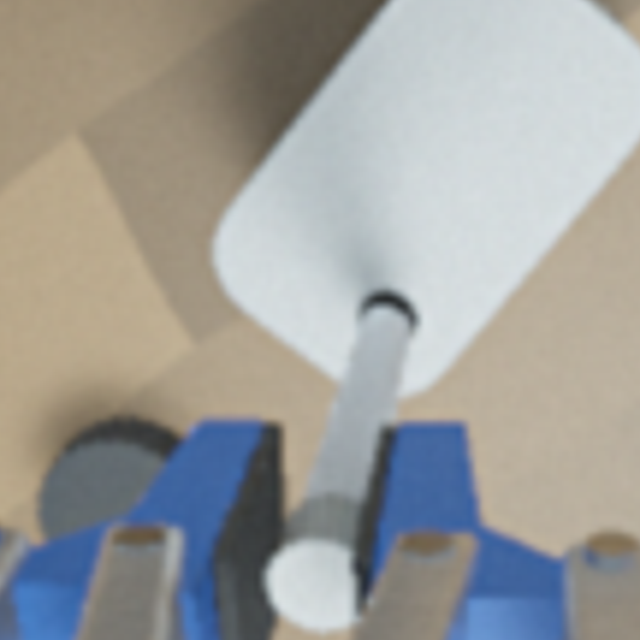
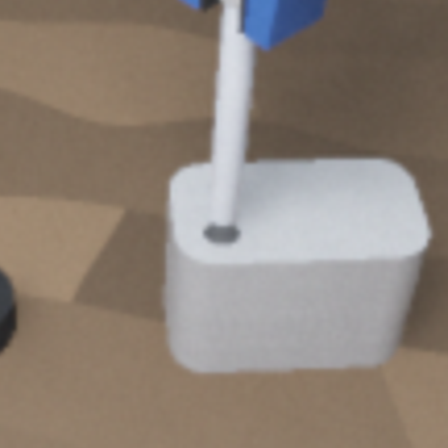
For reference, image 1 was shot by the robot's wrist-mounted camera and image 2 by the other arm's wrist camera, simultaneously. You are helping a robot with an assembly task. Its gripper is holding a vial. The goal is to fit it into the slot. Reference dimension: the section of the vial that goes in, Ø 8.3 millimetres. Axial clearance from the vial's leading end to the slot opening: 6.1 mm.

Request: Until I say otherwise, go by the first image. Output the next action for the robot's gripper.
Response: It's lined up and straight, so slide it straight in.
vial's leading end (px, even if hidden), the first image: (384, 332)
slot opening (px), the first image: (387, 319)
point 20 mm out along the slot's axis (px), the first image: (376, 364)
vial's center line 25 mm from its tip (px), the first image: (368, 394)
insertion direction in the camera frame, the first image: [0.00, -0.24, 0.97]
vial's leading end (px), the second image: (223, 216)
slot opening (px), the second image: (221, 233)
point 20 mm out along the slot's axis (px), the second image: (227, 175)
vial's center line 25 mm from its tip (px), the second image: (230, 141)
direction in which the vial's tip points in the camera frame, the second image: [0.02, 0.64, 0.77]
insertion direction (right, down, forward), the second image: [0.01, 0.64, 0.77]
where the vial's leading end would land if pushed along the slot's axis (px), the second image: (221, 233)
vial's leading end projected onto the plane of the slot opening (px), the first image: (387, 319)
